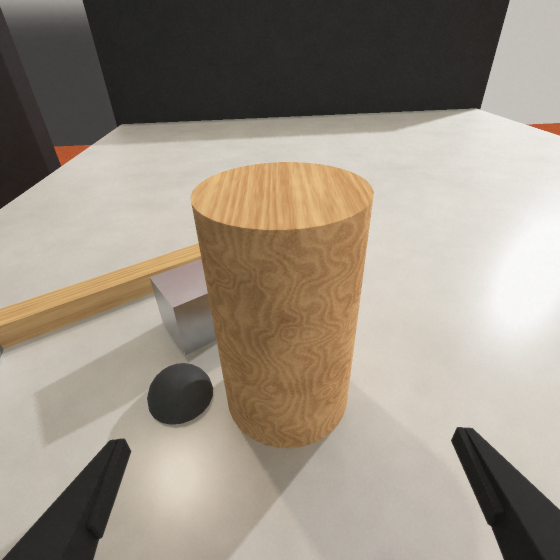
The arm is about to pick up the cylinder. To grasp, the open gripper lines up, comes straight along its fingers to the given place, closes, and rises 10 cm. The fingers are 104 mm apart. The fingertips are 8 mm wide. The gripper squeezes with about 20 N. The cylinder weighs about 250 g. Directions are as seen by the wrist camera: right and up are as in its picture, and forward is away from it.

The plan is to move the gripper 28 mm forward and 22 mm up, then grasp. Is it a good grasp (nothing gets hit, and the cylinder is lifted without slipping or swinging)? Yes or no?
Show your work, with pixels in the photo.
Open fingertips: [159, 356] and [419, 347]
Their height above the table: 61 mm
Way in: clear.
The fingers overlap it by 5 mm from their tips.
They meet a corner or a slope.
That's too steep for friction to hold.
Answer: No

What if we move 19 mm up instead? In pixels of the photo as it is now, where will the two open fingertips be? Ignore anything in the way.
[129, 384] and [452, 373]

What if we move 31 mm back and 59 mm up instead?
[72, 252] and [517, 236]

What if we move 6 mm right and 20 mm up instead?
[146, 381] and [470, 370]

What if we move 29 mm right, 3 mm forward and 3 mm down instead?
[219, 448] and [535, 438]

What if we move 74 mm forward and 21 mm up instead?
[188, 339] and [384, 332]

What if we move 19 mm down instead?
[129, 503] and [452, 492]

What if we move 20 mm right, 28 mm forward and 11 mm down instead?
[207, 439] and [467, 430]
